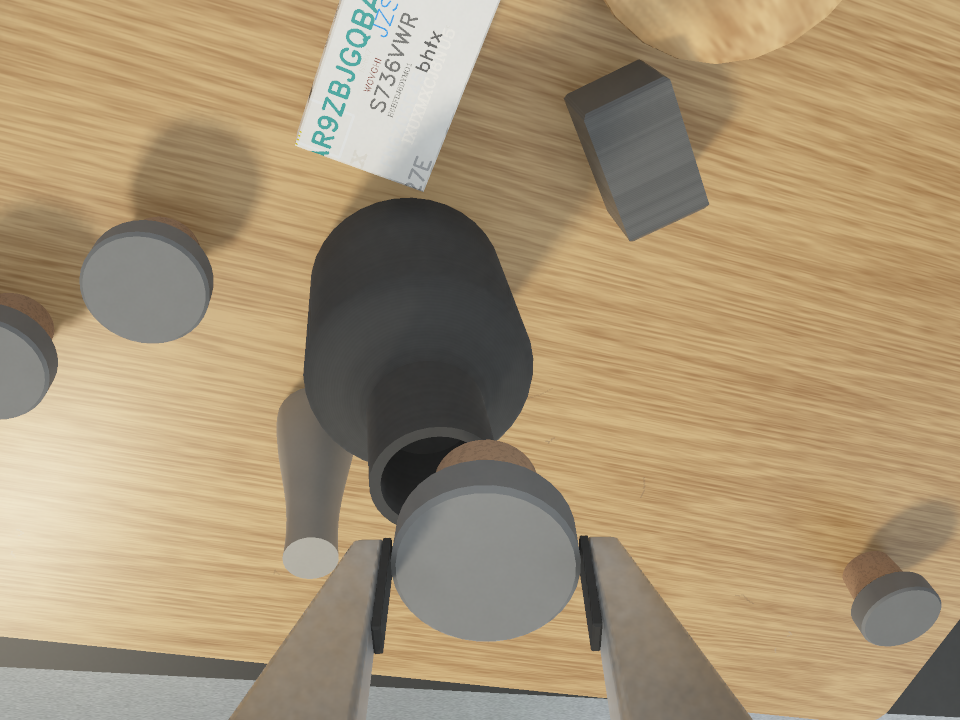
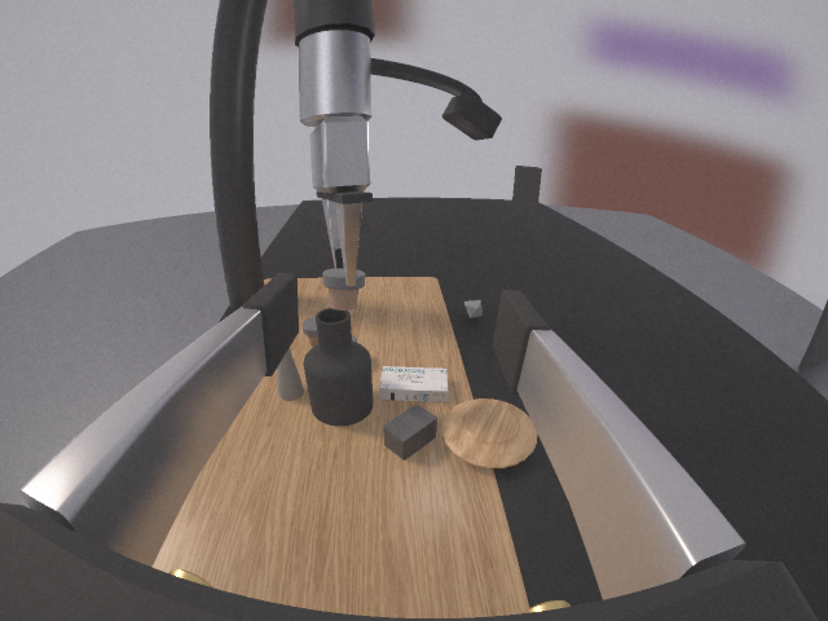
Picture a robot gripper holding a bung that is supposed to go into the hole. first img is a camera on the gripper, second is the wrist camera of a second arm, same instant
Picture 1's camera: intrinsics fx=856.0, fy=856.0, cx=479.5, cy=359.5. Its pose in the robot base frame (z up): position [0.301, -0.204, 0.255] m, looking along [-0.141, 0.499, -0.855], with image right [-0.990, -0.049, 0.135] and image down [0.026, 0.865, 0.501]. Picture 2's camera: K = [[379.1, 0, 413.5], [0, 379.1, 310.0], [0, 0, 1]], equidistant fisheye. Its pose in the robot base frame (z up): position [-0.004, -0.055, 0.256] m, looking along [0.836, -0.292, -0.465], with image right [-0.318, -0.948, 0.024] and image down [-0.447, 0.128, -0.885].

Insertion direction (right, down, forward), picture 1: [-0.14, -0.50, 0.86]
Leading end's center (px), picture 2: (342, 306)
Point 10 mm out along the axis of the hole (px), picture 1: (440, 510)
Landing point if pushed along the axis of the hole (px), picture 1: (478, 451)
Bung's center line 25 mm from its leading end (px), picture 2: (343, 276)
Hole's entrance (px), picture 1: (436, 481)
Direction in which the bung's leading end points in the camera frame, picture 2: [-0.09, 0.95, 0.30]
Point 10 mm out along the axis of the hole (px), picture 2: (332, 305)

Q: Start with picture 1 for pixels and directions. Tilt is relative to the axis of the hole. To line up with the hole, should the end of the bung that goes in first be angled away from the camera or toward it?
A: toward

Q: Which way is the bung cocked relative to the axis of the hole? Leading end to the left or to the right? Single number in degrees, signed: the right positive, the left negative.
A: 7

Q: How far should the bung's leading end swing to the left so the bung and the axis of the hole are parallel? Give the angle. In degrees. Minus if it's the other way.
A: 7

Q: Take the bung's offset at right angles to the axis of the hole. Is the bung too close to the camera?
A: Yes.
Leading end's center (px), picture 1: (486, 485)
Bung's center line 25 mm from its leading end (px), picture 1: (485, 557)
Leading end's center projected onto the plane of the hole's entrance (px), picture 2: (343, 319)
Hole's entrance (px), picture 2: (332, 315)
